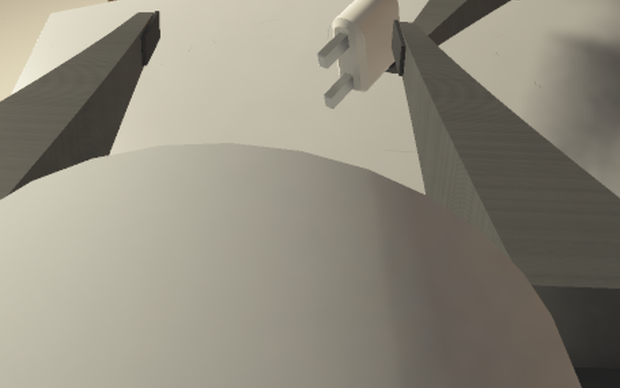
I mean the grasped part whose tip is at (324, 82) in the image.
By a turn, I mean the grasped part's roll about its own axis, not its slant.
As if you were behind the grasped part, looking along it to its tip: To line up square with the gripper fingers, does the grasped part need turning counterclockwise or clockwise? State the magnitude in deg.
Clockwise, 11°
